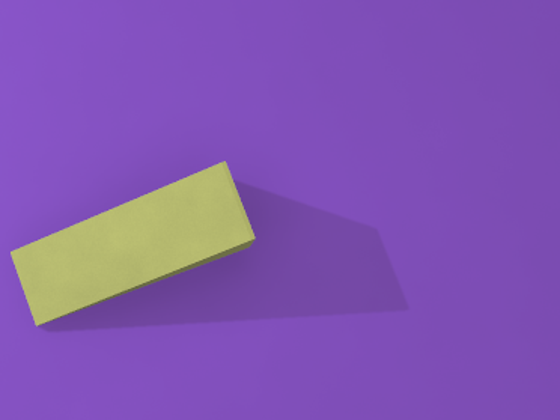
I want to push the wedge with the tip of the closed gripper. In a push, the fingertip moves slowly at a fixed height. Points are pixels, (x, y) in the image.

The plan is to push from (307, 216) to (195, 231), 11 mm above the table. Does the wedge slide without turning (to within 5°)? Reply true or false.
true
